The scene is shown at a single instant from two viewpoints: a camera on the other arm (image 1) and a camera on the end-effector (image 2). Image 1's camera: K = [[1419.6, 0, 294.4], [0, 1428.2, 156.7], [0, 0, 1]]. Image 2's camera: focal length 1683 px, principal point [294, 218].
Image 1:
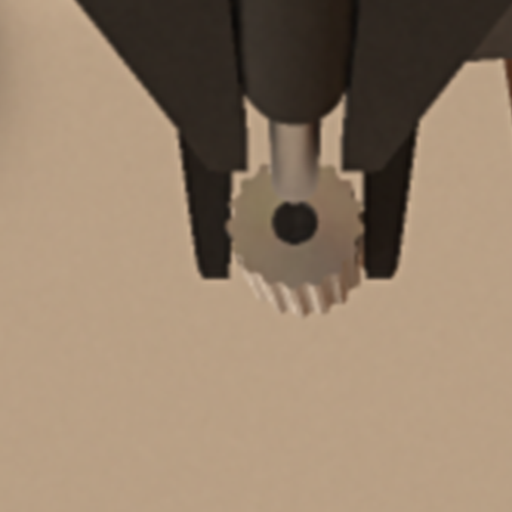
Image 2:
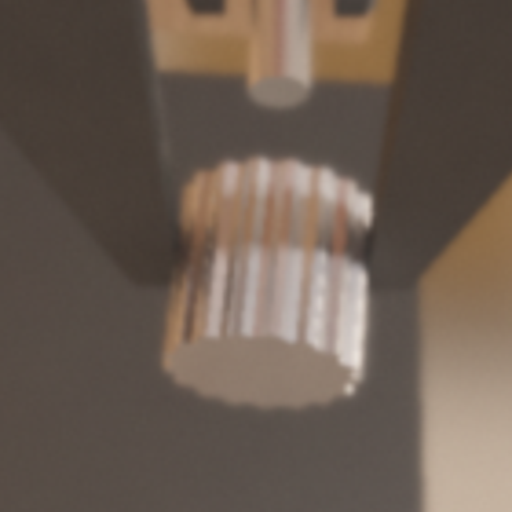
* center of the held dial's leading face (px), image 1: [294, 221]
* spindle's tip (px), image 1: [294, 179]
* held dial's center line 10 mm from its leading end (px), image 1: [299, 239]
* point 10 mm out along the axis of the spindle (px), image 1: [294, 200]
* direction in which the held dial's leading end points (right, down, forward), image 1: [-0.08, -0.31, -0.95]
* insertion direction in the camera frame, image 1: [0.00, -0.31, -0.95]
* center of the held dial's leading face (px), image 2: [277, 205]
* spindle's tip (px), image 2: [278, 91]
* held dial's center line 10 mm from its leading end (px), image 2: [269, 290]
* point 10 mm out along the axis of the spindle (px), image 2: [277, 172]
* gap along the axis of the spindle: 13 mm
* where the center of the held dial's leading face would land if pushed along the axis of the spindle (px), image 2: [278, 102]
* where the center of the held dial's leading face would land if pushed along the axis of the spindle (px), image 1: [294, 196]
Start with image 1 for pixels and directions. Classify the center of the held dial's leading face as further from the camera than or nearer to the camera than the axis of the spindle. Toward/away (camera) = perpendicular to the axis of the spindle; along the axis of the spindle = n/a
nearer
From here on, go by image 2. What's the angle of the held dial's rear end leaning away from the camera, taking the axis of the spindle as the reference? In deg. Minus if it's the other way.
0
